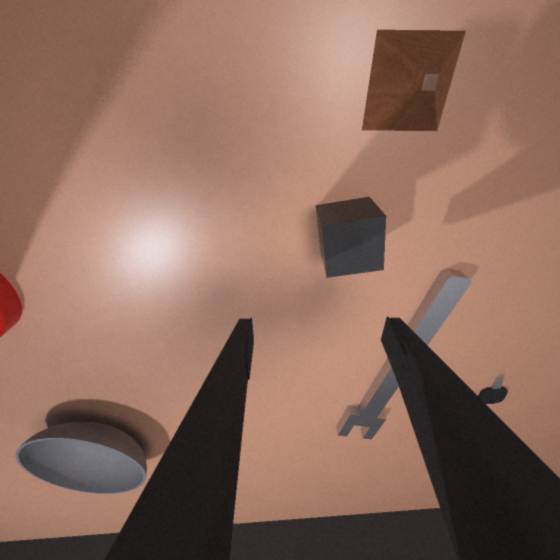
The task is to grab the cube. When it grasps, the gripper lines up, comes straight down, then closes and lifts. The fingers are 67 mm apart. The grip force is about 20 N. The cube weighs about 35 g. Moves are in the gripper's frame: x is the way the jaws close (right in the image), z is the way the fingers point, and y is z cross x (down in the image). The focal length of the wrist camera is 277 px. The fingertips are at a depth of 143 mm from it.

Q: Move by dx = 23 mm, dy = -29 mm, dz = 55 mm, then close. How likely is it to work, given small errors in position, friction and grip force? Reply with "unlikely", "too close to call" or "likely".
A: likely
